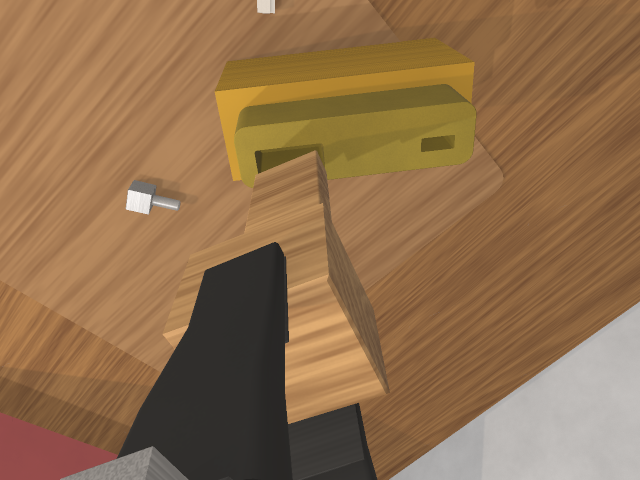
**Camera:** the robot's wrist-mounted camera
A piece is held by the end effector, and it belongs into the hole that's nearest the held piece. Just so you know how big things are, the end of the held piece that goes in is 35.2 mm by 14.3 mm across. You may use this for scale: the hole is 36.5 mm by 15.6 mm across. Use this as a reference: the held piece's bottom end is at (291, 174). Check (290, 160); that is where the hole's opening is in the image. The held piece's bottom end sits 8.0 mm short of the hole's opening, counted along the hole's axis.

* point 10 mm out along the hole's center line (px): (290, 168)
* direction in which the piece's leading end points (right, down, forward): [-0.03, -0.53, 0.85]
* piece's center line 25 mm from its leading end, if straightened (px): (292, 195)

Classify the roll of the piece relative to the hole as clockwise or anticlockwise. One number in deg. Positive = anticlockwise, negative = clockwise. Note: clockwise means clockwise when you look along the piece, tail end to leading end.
17.7

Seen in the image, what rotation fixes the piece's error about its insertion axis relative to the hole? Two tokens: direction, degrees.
clockwise 17.7

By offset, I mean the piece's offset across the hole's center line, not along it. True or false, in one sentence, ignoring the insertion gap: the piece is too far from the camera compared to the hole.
True, it is too far from the camera.

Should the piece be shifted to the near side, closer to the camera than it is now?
Yes

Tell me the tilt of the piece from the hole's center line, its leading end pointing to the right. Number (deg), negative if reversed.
2.5
